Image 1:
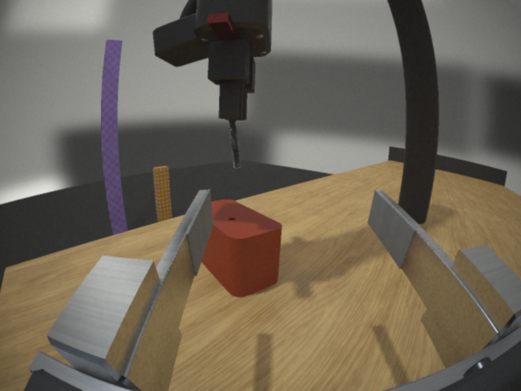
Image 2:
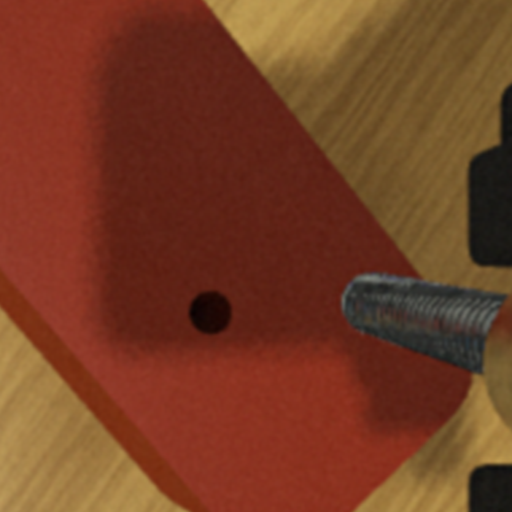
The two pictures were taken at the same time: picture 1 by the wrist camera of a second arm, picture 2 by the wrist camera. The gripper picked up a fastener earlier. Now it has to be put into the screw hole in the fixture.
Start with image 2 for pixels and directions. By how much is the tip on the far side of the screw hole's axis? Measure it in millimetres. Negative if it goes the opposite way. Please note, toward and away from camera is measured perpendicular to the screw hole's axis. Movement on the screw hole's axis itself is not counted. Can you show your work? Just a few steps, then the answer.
Image 2: tip at (370,302), screw hole at (210,312)
Image 1: tip at (237,167), screw hole at (231,219)
Let g be the gap along the axis, d the offset away from image 2's camera, and s the offset downward in image 2
s ≈ 2.1 mm
In image 2 it looks 15.3 mm out along the axis: 0.26 g + 0.96 d - 0.03 s = 15.3
In image 1 it looks 38.8 mm out along the axis: 0.93 g - 0.01 d - 0.36 s = 38.8
Solving: g = 42.6 mm, d = 4.5 mm
Answer: +4.5
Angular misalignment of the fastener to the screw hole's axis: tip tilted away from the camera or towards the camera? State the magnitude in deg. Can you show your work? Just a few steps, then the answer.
Tip at (370,302)
20 mm back along its center line: (453,324)
If it were straight, that would be at (480,285)
The difference has a component of 31.1 px towards the camera
At about 12.0 px/mm, that's 31.1 / 12.0 = 2.6 mm
Its tail end leans asin(2.6 / 20) = 7° that way, so its tip points away from the camera
Answer: Away, 7 degrees
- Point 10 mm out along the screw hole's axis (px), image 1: (231,207)
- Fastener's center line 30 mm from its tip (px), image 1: (232,128)
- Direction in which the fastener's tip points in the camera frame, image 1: [0.09, 0.90, 0.43]
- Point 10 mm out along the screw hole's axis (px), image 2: (230,308)
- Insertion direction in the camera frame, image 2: [-0.20, 0.00, 0.98]
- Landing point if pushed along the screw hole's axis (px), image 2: (242,322)
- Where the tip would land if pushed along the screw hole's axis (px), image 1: (237,219)
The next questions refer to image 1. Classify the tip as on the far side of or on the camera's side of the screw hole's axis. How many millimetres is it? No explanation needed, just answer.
Camera's side, 2.2 mm
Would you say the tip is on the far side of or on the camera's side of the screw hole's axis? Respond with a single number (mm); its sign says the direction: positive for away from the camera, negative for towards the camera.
-2.2
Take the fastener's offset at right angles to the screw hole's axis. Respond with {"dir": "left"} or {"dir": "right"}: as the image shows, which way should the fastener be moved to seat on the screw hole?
{"dir": "left"}
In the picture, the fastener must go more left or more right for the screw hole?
More left
